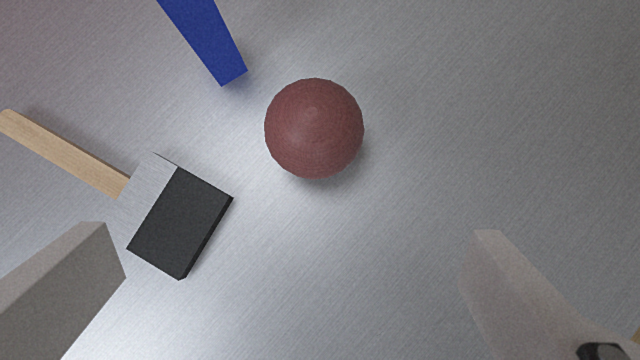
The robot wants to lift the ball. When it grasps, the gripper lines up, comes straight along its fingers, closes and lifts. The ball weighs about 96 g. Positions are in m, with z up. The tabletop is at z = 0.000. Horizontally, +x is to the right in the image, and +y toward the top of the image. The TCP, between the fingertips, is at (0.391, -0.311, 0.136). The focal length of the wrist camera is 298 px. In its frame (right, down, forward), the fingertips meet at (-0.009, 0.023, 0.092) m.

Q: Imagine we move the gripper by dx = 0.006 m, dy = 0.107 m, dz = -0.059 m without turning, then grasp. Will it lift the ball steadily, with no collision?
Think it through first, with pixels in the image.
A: Open fingertips: (218, 43) and (411, 46)
Their height above the table: 0.077 m
Way in: clear.
Between the pads: nothing. They close 0.012 m to the side of it.
Answer: No.

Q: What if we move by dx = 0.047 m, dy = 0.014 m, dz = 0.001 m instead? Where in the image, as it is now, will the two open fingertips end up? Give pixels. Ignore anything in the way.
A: (269, 206) and (618, 213)
